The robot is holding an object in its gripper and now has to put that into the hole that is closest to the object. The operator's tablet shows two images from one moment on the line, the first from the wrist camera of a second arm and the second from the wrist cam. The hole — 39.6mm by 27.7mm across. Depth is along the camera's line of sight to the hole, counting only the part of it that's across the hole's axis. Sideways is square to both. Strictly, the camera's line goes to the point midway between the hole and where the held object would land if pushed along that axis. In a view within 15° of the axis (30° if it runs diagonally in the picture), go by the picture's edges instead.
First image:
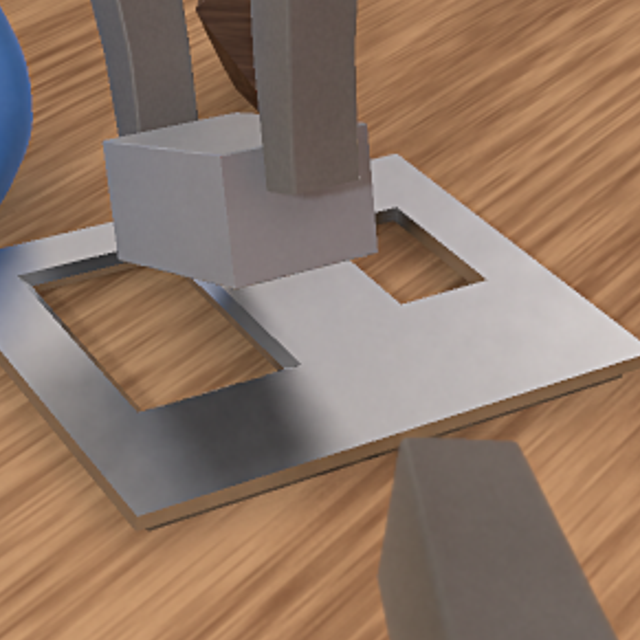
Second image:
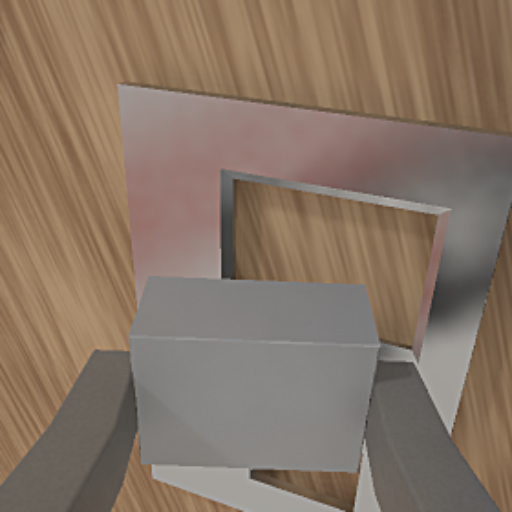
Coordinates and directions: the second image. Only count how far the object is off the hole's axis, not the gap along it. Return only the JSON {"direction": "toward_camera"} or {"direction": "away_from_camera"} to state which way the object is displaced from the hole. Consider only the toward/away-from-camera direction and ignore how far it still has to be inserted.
{"direction": "away_from_camera"}
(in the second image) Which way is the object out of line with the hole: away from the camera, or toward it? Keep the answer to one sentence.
It is out of line away from the camera.
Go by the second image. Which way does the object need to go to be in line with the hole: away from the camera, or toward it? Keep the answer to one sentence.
It needs to go toward the camera.
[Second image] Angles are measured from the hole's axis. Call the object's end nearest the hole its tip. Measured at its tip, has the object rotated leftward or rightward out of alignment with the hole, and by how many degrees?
Leftward, 19.8°
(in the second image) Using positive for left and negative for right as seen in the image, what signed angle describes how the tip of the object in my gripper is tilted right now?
19.8°
